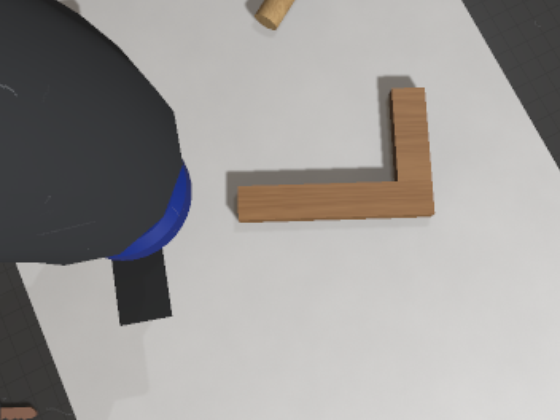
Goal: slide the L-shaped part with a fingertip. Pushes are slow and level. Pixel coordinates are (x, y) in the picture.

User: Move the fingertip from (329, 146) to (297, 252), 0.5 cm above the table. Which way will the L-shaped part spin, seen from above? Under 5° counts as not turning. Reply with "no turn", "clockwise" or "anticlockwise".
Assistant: anticlockwise
